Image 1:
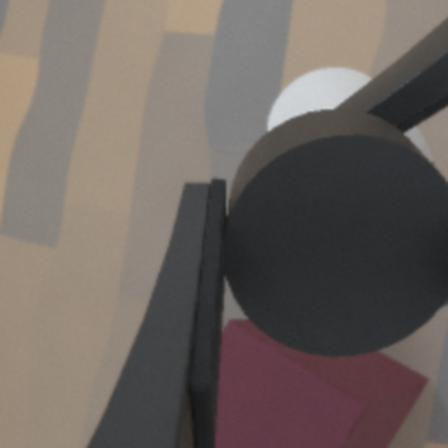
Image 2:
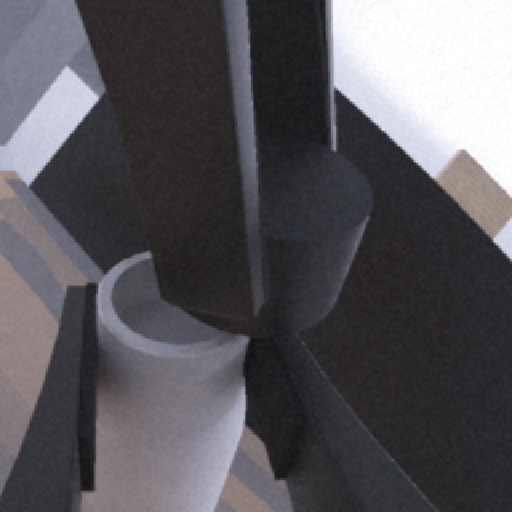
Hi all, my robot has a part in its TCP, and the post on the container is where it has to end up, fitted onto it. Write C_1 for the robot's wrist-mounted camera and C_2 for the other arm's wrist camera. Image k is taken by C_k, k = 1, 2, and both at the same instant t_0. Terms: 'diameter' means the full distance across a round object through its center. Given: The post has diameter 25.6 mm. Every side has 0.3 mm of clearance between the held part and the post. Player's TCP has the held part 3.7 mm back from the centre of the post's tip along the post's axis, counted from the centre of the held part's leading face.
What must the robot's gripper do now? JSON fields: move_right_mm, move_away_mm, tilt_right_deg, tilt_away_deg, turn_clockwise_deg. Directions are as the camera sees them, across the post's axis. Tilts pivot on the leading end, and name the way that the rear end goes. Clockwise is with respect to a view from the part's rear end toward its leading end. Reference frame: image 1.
{"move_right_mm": 4.8, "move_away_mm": 10.7, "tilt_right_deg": -1, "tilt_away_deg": 3, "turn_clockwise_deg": 0}

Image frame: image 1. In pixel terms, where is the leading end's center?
(332, 208)

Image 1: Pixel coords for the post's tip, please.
(380, 247)

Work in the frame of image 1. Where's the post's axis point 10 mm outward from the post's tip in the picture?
(391, 275)

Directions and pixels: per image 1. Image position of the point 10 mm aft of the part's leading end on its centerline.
(339, 231)

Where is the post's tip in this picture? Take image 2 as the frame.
(176, 296)

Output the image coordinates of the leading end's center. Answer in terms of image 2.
(248, 268)

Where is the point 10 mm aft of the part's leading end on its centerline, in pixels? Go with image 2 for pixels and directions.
(261, 218)

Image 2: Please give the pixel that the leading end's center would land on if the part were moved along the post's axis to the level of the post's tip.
(244, 285)

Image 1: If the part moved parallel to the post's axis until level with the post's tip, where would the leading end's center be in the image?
(330, 199)

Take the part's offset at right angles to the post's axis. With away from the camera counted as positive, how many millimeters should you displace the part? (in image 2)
-5 mm

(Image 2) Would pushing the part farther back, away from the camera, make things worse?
Yes
